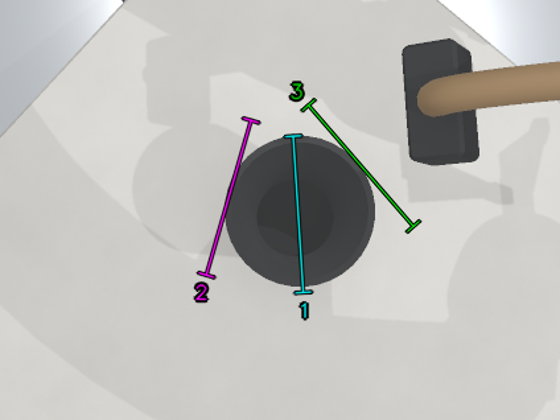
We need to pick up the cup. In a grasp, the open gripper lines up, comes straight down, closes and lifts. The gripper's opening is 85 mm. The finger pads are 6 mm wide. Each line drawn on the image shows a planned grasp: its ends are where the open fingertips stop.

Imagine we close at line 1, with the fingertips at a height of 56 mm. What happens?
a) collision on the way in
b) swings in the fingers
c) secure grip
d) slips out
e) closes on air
c
